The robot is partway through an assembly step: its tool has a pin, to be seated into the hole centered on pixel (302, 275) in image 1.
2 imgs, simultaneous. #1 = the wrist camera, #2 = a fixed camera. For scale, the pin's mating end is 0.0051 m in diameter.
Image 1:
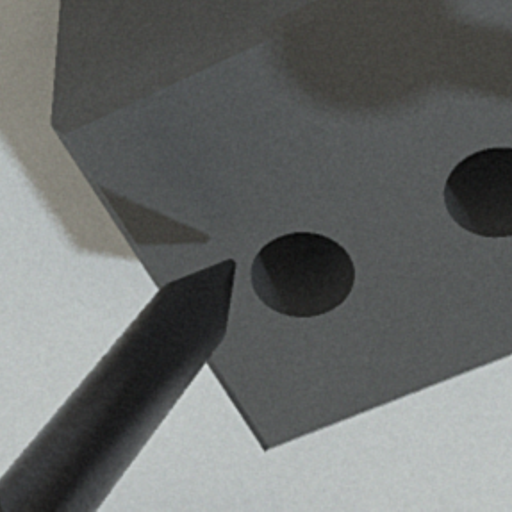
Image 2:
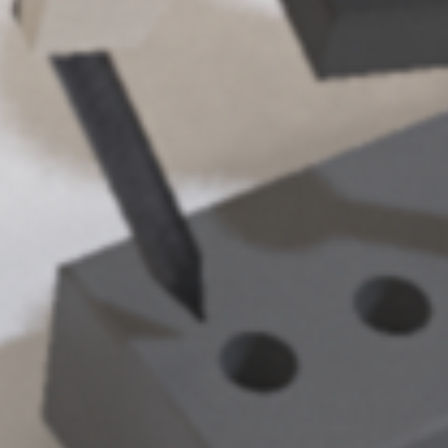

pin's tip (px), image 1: (231, 263)
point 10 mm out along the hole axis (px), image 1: (317, 366)
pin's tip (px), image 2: (201, 320)
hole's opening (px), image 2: (258, 362)
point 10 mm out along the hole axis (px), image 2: (270, 286)
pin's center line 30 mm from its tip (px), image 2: (89, 78)
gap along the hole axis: 2 mm
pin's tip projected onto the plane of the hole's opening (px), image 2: (199, 338)
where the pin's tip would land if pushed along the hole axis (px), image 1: (229, 243)
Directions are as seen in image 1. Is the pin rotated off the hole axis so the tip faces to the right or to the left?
right
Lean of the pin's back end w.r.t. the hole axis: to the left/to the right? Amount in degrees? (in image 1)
left, 22.7°
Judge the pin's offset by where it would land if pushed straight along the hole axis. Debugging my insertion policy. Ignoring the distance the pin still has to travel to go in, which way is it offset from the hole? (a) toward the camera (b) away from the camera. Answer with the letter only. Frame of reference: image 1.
a
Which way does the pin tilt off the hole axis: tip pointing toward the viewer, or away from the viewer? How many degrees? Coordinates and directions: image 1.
away, 9.0°
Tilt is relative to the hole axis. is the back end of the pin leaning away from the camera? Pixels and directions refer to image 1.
no
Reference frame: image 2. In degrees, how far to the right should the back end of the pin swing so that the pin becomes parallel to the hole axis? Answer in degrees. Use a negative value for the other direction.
24.3
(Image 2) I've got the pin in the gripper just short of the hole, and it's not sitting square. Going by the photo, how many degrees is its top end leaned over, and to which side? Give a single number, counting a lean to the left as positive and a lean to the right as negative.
24.3°
